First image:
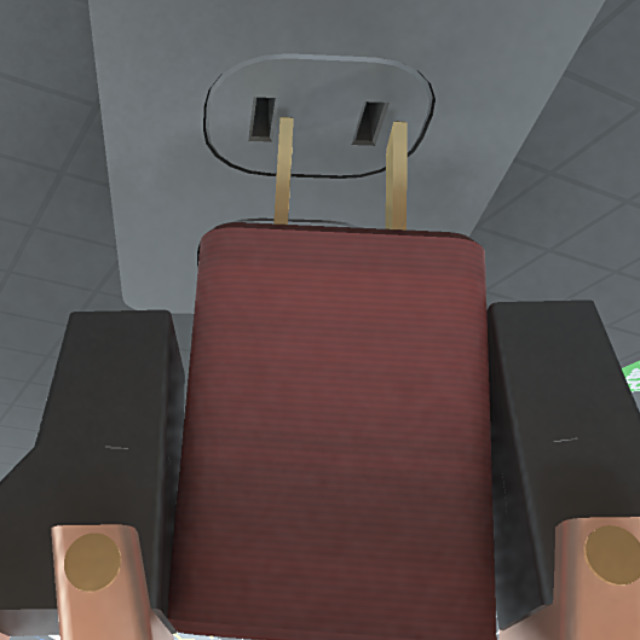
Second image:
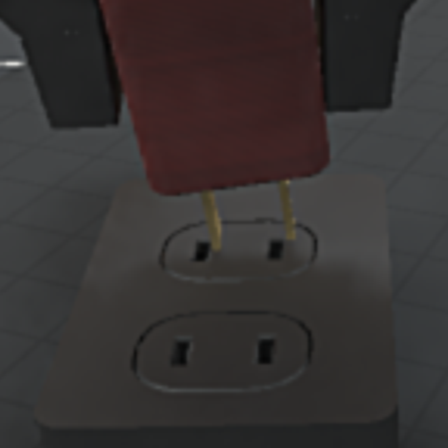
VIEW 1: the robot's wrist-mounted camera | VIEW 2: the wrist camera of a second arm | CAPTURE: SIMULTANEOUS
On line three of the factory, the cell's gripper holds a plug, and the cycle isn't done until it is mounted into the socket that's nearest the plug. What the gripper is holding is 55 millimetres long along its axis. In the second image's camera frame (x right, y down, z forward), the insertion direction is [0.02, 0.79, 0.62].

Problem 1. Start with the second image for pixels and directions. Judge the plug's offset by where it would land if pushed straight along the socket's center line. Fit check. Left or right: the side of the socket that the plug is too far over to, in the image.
Right

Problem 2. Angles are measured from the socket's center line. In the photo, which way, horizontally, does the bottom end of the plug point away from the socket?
Right

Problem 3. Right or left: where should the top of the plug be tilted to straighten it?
right

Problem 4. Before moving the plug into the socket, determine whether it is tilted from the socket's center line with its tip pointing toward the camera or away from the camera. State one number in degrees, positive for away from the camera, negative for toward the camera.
9.2

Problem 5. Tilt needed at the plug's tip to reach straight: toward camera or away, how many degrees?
Toward, 9.2°

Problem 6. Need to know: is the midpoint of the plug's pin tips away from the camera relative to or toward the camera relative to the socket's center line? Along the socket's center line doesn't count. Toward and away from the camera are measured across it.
Away

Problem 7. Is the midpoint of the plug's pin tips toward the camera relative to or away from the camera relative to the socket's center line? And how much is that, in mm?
0.7 mm away

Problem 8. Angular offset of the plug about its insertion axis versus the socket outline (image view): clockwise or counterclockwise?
counterclockwise

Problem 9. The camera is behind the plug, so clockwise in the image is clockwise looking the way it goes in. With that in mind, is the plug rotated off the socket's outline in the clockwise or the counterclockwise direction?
It's rotated off in the counterclockwise direction.
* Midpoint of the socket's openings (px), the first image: (316, 122)
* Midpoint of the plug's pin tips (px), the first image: (341, 131)
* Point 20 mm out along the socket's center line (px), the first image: (326, 267)
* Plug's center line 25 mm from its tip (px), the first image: (334, 337)
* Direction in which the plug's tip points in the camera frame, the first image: [0.07, -0.94, 0.33]
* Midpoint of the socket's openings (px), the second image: (239, 249)
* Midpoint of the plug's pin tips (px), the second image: (253, 235)
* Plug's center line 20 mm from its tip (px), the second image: (234, 134)
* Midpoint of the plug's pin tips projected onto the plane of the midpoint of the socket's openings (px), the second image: (254, 246)
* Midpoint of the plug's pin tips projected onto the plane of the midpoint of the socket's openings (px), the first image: (340, 117)
